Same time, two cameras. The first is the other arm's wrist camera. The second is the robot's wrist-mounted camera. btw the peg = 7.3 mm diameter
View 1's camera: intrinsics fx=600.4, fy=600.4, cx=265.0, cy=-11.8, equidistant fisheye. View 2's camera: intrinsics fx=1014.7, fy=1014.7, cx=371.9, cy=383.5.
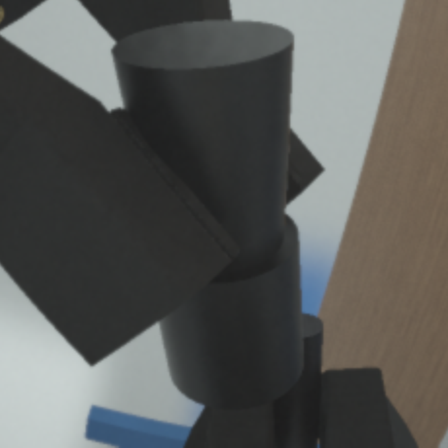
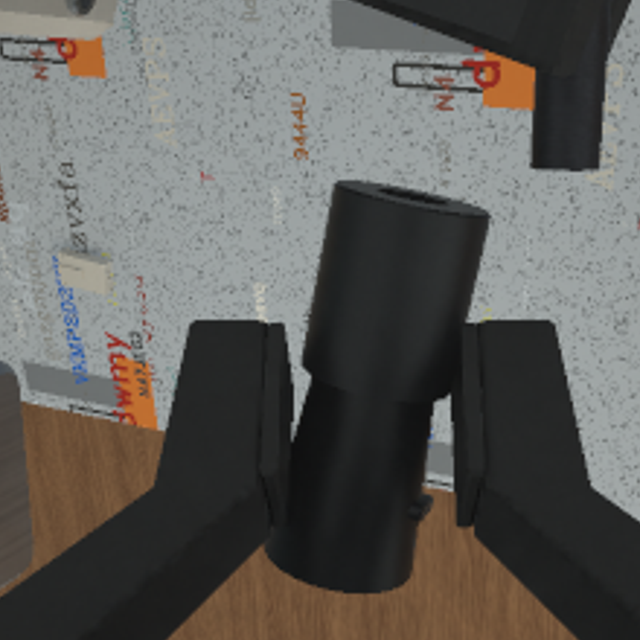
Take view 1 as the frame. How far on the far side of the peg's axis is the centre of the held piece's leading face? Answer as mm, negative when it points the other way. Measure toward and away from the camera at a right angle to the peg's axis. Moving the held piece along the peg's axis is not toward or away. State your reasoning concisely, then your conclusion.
View 1: leading end at (236, 362), peg at (298, 324)
View 2: leading end at (413, 196), peg at (564, 168)
Let g be the gap along the axis, d the offset away from view 1's camera, and s the offset to the right in view 1
s ≈ -8.4 mm
In view 1 it looks -5.3 mm out along the axis: 0.85 g + 0.53 d + 0.03 s = -5.3
In view 2 it looks -15.4 mm across the axis (right is positive): 0.99 d + 0.17 s = -15.4
Solving: g = 2.9 mm, d = -14.1 mm
Answer: -14.1
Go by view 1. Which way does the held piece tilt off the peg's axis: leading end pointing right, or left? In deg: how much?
3° right
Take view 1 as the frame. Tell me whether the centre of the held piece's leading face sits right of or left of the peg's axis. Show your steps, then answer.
Leading end at (236, 362), peg at (298, 324)
Gap along the axis ≈ 2.9 mm
Pushed straight on, it lands at (236, 380)
Its miss has a component of 61.8 px left
Scale that way ≈ 7.32 px/mm
Offset = 61.8 / 7.32 = 8.4 mm
Answer: Left
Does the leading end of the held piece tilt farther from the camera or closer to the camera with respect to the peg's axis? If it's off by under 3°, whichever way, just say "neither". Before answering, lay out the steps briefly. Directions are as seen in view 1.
If it were straight, the held piece would be seen about 54° from end-on
It's seen about 45° from end-on
Its tail end leans 54 - 45 = 9° closer to the camera, so its leading end points farther from the camera
Answer: Farther
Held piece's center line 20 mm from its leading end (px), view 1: (221, 236)
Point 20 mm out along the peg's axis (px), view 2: (553, 349)
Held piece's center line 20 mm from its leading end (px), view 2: (375, 376)
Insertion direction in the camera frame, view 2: [0.01, -0.96, -0.28]
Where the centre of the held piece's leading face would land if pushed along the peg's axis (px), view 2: (413, 168)
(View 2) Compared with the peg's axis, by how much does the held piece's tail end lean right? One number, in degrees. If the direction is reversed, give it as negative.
-11
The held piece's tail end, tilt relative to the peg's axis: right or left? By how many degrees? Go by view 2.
11° left
